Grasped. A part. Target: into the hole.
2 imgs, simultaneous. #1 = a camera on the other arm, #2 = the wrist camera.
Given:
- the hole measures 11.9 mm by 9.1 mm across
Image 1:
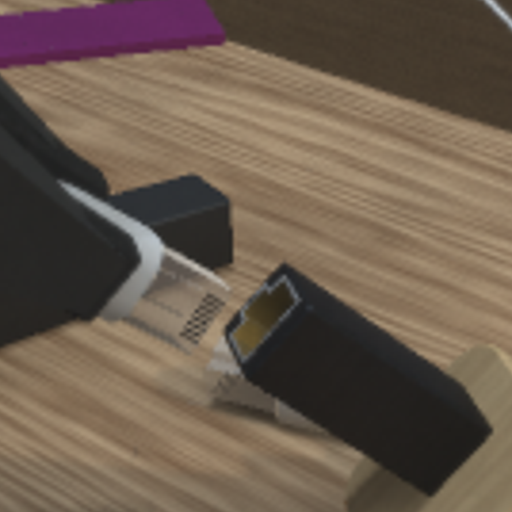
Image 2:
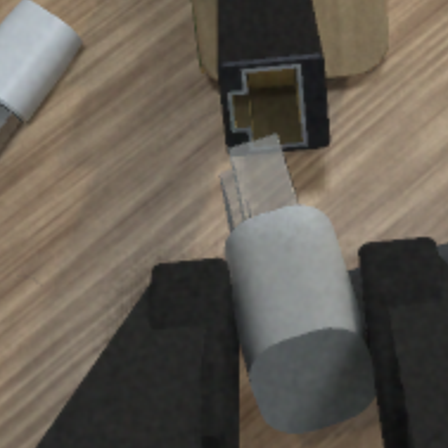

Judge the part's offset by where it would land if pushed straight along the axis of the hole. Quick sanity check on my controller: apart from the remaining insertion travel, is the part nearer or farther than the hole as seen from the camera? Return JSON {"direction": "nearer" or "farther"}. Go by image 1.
{"direction": "farther"}
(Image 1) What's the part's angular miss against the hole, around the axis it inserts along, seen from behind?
10 degrees counterclockwise
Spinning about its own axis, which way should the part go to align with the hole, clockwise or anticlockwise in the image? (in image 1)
It should go clockwise.
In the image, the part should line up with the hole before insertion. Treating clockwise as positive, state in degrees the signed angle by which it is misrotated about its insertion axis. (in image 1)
-10°
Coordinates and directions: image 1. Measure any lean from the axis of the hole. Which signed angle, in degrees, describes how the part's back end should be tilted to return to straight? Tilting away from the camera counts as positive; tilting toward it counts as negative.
+5°
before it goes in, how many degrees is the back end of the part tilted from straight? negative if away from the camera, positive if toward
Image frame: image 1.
+5°
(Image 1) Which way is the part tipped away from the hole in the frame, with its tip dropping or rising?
rising
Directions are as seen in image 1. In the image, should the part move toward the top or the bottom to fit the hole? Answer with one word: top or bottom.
top
